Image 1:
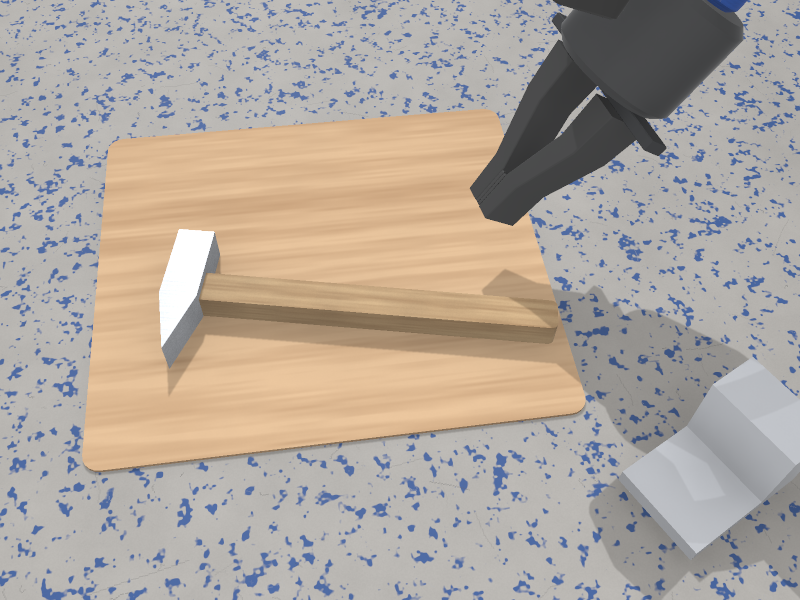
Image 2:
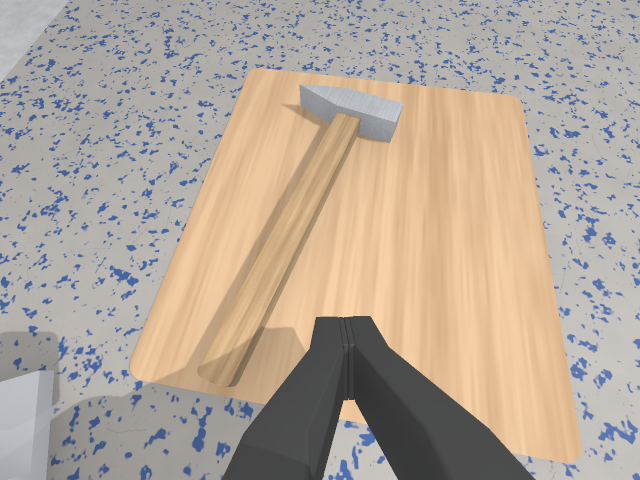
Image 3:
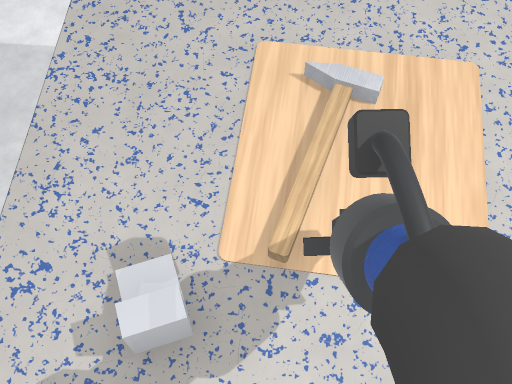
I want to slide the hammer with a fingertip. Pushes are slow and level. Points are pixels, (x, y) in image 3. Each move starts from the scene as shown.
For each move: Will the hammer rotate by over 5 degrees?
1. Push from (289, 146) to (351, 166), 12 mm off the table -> Yes.
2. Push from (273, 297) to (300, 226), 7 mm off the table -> No.
